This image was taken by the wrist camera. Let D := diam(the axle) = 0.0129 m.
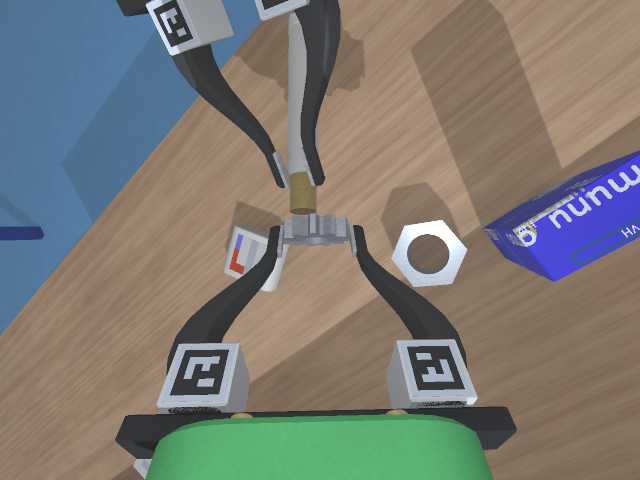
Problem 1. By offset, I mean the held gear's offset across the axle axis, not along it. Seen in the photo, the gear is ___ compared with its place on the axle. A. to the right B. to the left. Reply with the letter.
A
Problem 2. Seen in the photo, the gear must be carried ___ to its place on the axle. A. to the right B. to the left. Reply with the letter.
B
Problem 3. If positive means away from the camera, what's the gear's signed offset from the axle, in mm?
-5.1 mm
